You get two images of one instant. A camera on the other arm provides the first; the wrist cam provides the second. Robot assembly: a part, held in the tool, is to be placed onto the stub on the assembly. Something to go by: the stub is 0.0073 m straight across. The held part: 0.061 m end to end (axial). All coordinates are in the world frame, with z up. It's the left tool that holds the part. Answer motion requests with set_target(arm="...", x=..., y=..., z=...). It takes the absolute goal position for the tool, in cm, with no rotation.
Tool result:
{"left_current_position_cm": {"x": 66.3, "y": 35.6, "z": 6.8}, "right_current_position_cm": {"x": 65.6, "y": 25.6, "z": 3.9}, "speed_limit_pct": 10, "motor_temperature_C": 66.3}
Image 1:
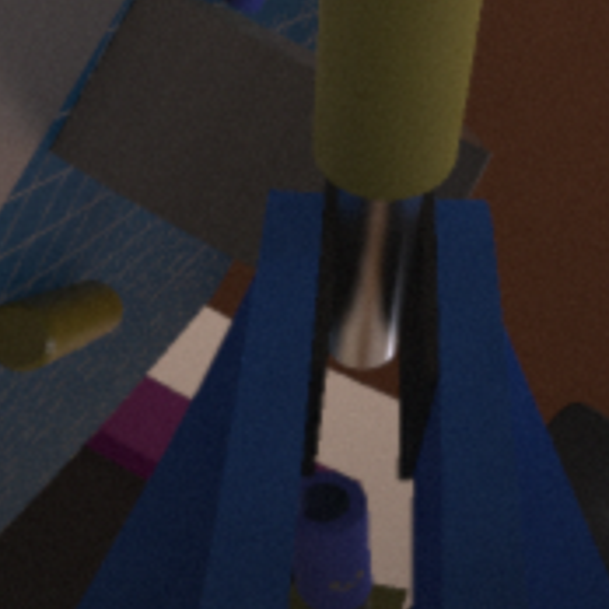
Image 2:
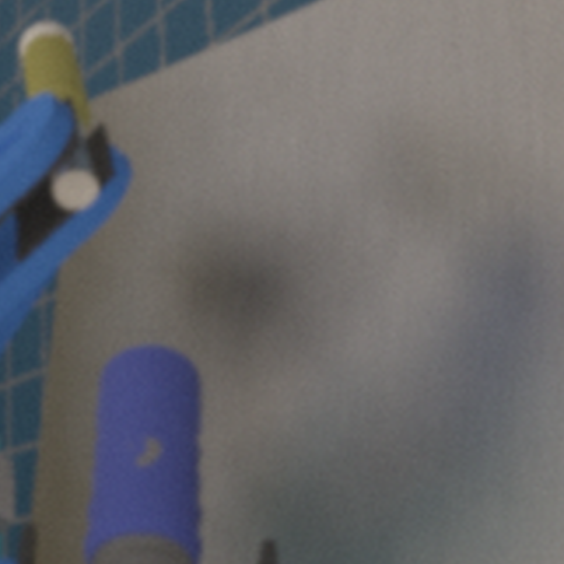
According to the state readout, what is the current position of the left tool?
{"x": 66.3, "y": 35.6, "z": 6.8}
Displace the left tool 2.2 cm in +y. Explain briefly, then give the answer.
Now at {"x": 66.3, "y": 35.6, "z": 6.8}
Move by {"x": 0.0, "y": 2.2, "z": 0.0}
x: 66.3 + 0.0 = 66.3
y: 35.6 + 2.2 = 37.8
z: 6.8 + 0.0 = 6.8
Answer: set_target(arm="left", x=66.3, y=37.8, z=6.8)
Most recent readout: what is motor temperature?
66.3 C
